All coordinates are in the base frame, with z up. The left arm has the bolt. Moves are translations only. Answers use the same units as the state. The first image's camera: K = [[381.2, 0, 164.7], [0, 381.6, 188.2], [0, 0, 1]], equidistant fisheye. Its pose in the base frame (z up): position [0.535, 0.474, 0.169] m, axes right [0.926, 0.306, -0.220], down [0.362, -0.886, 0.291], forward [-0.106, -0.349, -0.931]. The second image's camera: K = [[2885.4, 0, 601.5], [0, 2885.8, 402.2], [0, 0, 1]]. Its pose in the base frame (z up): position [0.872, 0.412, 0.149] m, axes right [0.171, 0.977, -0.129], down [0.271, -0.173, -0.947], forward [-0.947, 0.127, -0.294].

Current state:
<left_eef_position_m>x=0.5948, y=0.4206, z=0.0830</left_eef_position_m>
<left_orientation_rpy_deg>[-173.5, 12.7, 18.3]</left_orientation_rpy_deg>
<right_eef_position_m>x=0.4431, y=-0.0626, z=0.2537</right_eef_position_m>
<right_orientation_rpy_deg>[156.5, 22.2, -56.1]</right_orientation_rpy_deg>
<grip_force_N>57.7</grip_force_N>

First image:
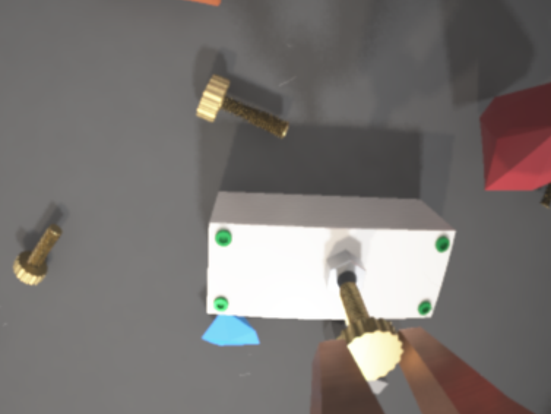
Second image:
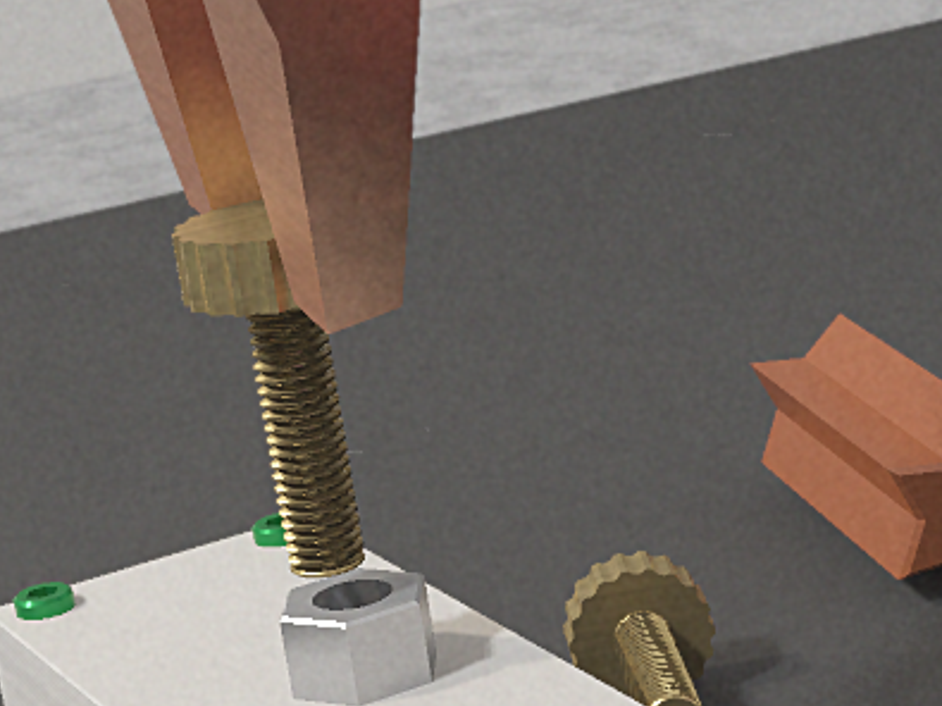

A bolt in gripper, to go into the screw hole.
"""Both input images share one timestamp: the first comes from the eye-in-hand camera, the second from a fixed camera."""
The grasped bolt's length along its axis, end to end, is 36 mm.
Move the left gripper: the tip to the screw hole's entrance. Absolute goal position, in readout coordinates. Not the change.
x=0.5941, y=0.4225, z=0.0791
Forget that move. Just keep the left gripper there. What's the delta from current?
x=0.0000, y=0.0000, z=0.0000
